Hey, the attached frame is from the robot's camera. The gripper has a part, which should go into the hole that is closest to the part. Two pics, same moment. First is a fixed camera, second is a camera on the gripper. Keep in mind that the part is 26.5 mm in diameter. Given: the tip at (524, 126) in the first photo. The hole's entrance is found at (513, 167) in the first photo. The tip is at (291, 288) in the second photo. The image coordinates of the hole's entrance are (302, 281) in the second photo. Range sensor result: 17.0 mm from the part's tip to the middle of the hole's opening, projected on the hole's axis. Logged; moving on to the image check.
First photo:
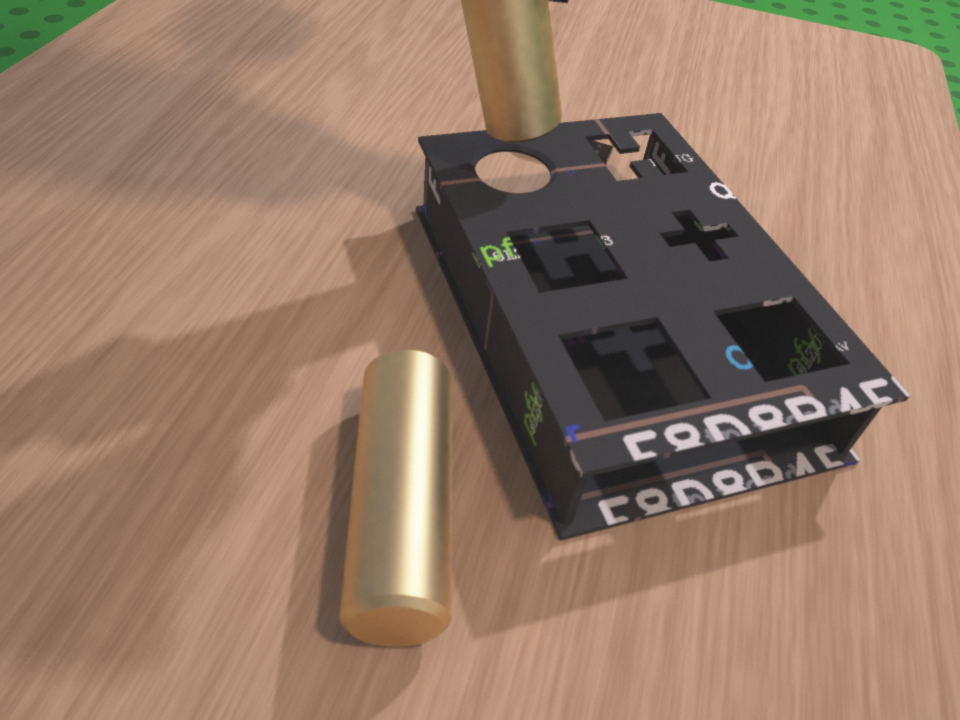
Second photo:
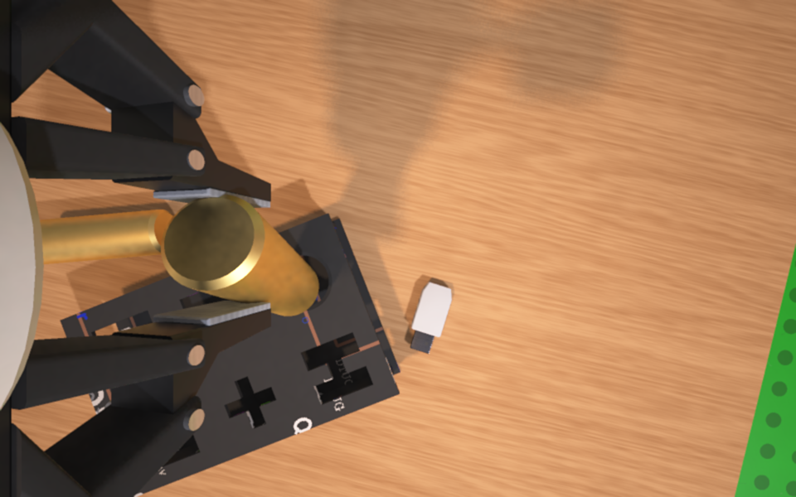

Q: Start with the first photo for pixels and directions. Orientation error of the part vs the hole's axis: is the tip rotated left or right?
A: Right
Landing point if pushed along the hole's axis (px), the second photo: (302, 284)
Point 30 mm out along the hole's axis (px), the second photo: (282, 287)
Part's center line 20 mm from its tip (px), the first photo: (515, 70)

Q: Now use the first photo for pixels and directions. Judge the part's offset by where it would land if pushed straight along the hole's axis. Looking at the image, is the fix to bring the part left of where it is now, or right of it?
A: The fix is to bring it left.

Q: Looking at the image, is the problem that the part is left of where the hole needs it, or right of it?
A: It's right of it.
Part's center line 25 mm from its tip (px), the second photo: (275, 278)

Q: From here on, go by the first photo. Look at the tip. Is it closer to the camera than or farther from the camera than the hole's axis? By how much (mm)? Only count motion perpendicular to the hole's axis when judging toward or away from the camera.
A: 0.0 mm

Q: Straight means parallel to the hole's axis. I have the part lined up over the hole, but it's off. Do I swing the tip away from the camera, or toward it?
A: Away from the camera.
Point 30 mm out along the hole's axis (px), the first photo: (524, 90)
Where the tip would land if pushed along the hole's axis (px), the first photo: (518, 168)
